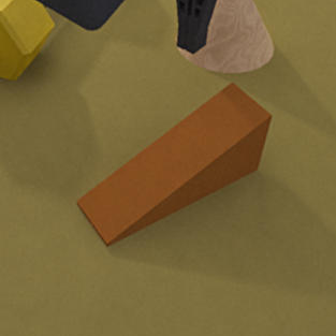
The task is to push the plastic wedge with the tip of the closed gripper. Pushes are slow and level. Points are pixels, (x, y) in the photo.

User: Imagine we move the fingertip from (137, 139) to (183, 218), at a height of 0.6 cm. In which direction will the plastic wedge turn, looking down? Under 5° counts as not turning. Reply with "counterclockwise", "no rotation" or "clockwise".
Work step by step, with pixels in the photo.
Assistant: In the photo, it goes mostly down.
The center of mass is at (194, 158). Projected to the push's height, it's at (192, 169).
The push's line passes left of the center of mass.
Pushing down, left of the center of mass, turns it counterclockwise.
Answer: counterclockwise
